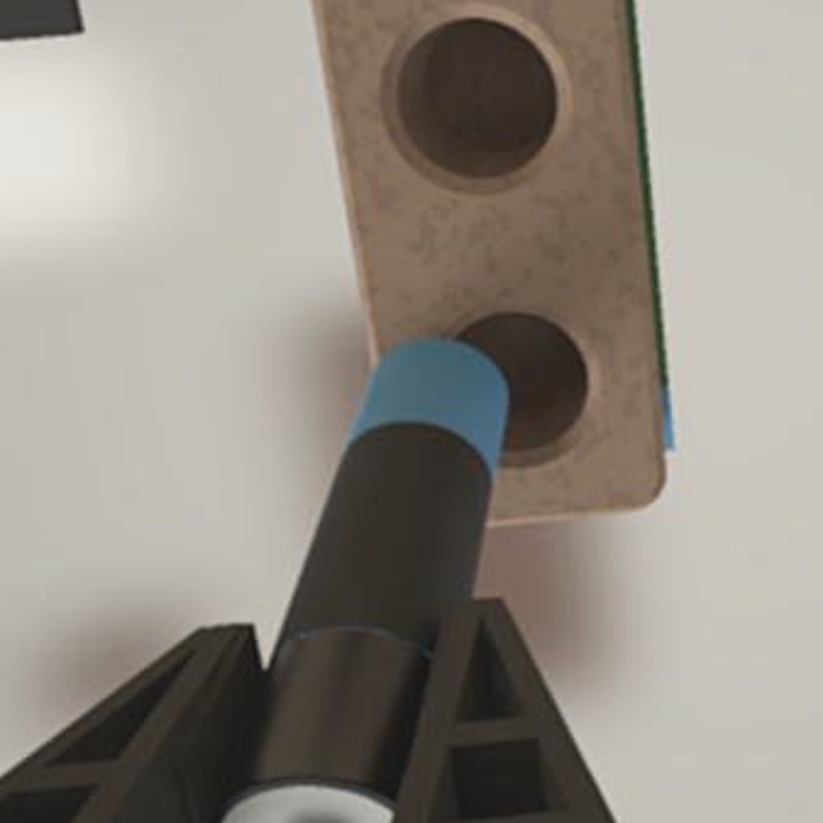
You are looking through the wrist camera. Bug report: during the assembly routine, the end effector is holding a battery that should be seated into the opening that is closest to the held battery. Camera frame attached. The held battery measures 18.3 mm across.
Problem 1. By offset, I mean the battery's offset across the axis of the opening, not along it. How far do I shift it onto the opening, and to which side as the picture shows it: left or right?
9.1 mm to the right

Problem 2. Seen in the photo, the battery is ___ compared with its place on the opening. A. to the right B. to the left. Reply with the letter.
B

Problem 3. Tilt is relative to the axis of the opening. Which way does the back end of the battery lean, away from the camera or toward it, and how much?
Away from the camera, 15.5 degrees.

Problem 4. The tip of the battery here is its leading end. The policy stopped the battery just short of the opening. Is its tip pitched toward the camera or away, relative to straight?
Its tip is pitched toward the camera.

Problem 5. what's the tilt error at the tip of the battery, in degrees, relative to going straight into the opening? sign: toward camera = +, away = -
+15.5°
